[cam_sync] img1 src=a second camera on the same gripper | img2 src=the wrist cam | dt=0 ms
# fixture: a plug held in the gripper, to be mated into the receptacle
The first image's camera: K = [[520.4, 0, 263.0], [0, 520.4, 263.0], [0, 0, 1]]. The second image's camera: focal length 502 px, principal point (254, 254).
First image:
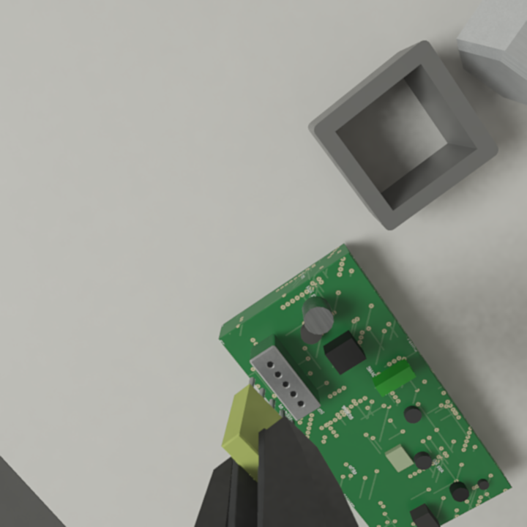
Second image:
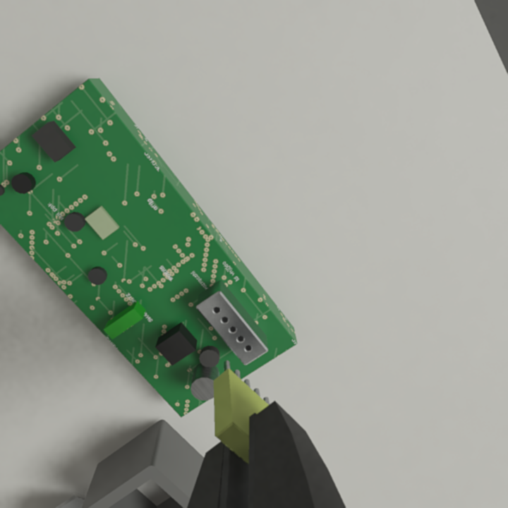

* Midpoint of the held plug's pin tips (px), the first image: (272, 401)
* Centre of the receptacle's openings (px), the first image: (285, 384)
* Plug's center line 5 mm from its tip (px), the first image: (271, 413)
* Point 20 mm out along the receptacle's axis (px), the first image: (287, 429)
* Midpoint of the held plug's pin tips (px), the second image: (246, 381)
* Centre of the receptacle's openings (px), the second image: (232, 329)
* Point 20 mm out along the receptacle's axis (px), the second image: (231, 372)
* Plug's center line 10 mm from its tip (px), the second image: (250, 407)
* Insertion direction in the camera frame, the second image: [-0.02, -0.34, 0.94]
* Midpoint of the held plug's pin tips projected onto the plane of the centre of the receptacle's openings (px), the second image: (246, 346)
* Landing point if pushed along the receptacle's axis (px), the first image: (272, 367)
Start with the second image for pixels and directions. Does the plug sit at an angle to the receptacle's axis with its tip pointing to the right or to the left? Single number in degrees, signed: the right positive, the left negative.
-4
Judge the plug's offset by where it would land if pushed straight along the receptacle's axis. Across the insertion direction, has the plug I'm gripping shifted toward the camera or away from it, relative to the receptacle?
It has shifted away from the camera.
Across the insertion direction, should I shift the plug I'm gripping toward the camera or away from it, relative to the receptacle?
I should shift it toward the camera.
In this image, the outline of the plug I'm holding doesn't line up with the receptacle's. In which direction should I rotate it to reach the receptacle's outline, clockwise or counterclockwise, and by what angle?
Clockwise, 6°.
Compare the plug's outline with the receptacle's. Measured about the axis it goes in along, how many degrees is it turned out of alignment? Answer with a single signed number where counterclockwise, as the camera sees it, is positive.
+6 degrees
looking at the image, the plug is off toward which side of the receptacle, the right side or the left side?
the right side
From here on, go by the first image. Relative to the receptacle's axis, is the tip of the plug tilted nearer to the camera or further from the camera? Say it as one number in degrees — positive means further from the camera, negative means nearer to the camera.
0
